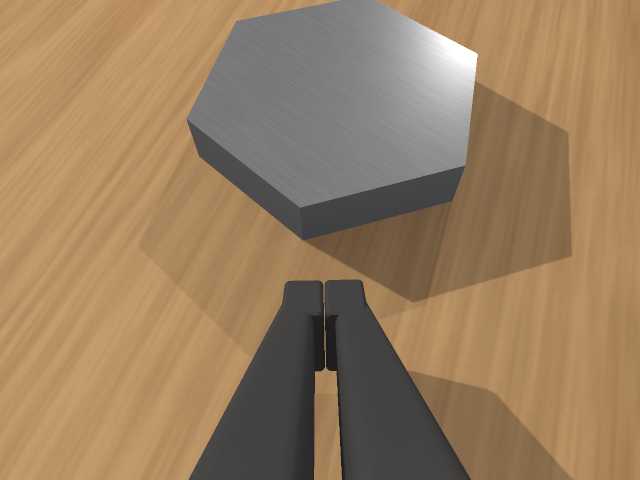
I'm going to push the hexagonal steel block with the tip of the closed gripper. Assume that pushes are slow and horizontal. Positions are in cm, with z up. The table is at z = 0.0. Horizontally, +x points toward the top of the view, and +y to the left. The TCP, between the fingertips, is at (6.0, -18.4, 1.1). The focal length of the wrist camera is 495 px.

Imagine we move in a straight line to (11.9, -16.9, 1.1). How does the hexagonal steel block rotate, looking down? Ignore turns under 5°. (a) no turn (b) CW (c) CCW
b

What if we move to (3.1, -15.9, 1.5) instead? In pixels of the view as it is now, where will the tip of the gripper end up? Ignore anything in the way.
(186, 444)

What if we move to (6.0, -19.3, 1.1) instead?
(364, 306)

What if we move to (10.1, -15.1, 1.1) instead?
(198, 163)

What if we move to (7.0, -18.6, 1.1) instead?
(333, 265)

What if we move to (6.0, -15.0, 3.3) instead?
(133, 260)
